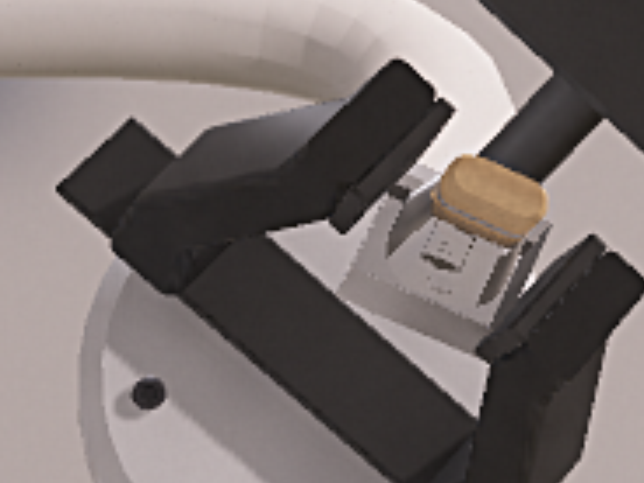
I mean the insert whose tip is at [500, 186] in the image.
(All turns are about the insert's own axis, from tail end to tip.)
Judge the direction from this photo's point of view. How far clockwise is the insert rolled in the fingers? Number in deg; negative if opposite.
-17
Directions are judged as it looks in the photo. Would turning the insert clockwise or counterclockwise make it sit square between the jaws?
Clockwise
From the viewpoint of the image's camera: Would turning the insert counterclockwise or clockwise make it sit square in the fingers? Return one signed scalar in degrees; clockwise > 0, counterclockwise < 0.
17
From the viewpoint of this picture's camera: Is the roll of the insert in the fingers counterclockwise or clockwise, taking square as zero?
Counterclockwise
